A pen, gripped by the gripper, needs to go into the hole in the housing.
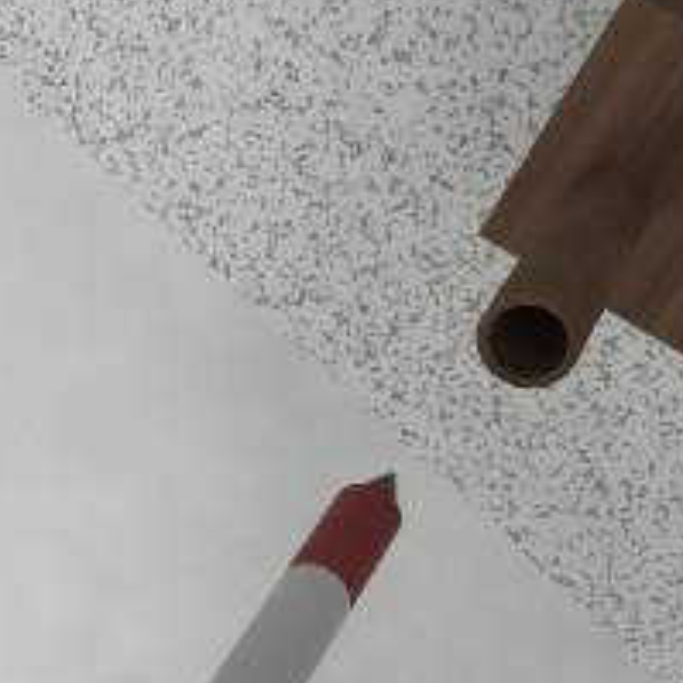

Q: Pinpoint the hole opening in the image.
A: (527, 341)
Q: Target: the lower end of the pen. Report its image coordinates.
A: (392, 474)
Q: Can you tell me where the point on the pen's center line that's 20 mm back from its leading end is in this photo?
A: (339, 557)
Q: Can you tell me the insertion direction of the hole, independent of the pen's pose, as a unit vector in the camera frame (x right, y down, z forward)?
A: [0.47, -0.52, 0.72]
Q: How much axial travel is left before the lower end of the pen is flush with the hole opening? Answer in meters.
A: 0.0017 m
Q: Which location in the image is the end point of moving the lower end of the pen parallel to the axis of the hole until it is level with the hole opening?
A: (396, 467)
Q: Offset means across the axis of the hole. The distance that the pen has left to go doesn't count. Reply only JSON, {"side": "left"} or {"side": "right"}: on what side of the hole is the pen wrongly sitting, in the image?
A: {"side": "left"}
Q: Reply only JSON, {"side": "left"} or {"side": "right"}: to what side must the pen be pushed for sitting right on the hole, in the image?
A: {"side": "right"}
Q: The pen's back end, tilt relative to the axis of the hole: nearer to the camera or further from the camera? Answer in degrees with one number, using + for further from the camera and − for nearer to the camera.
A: 0
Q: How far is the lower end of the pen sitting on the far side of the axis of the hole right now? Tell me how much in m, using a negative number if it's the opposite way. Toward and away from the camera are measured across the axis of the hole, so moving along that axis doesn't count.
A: 0.0226
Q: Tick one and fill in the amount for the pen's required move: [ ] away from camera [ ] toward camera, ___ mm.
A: Toward camera, 22.6 mm
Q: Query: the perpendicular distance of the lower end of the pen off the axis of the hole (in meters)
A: 0.0232 m
